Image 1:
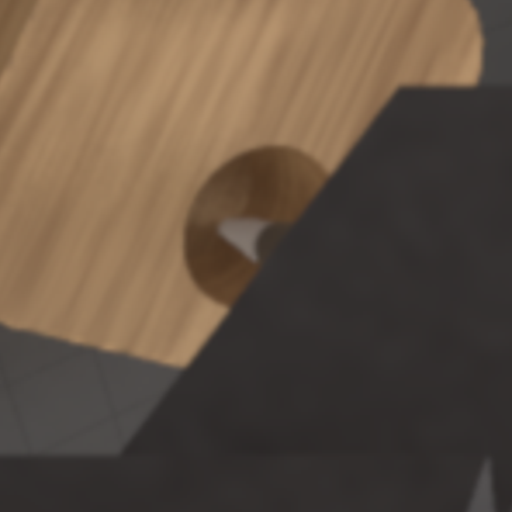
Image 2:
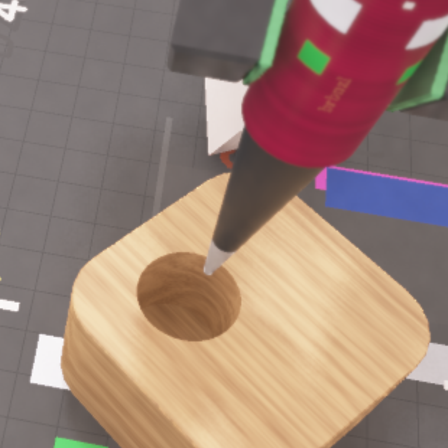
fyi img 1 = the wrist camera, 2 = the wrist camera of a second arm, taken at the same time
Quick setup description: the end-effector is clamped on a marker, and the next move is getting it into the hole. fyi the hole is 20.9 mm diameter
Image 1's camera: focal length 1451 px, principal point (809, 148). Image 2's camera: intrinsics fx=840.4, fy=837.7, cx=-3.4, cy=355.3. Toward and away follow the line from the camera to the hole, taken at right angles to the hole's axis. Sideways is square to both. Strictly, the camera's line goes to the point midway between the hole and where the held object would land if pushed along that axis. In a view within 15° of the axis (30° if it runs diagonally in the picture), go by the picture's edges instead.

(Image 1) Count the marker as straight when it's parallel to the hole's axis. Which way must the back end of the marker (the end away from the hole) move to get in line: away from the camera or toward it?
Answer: Away from the camera

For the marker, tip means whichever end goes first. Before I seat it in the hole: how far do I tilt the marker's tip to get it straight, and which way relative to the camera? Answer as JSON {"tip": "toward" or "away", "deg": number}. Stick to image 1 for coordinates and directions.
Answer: {"tip": "toward", "deg": 3}

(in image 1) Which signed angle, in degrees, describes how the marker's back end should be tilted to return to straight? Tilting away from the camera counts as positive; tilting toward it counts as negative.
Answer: +3°

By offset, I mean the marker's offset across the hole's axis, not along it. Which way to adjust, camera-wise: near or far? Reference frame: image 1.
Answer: Far.

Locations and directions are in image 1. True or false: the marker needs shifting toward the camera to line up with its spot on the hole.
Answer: False

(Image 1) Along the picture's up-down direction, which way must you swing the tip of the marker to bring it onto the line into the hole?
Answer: Upward

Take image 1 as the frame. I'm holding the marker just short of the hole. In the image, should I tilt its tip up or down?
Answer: Up
